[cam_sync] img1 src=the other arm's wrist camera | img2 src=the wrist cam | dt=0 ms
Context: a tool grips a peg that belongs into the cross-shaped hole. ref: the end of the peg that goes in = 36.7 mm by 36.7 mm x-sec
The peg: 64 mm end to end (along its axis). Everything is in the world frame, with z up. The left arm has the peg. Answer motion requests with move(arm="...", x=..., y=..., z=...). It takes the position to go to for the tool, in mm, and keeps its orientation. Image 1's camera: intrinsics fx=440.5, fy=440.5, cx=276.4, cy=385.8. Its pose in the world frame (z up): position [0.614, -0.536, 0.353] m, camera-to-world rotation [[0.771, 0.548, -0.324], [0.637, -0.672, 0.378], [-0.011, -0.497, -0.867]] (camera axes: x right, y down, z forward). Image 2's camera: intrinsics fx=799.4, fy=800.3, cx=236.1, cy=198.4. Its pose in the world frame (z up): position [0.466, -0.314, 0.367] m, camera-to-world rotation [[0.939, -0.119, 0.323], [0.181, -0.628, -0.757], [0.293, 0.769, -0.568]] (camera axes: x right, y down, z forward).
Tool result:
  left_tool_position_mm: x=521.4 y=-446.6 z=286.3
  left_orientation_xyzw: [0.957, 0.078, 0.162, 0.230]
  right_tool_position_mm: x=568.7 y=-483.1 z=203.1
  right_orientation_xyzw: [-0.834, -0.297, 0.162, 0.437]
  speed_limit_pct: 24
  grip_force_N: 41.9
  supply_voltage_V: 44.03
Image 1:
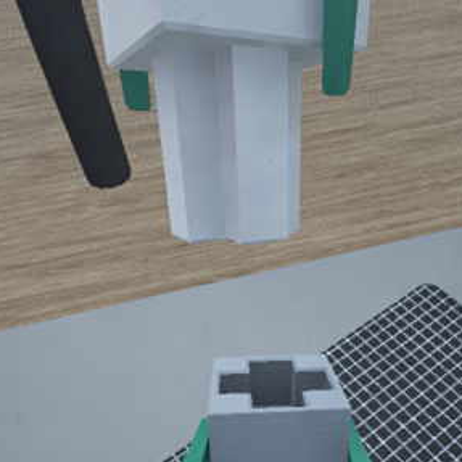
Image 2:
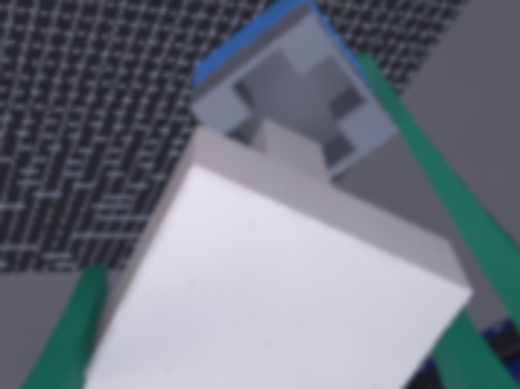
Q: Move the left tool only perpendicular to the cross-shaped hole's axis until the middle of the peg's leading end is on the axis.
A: move(arm="left", x=532.7, y=-441.8, z=288.5)
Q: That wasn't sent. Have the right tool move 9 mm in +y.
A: move(arm="right", x=568.7, y=-474.1, z=203.1)
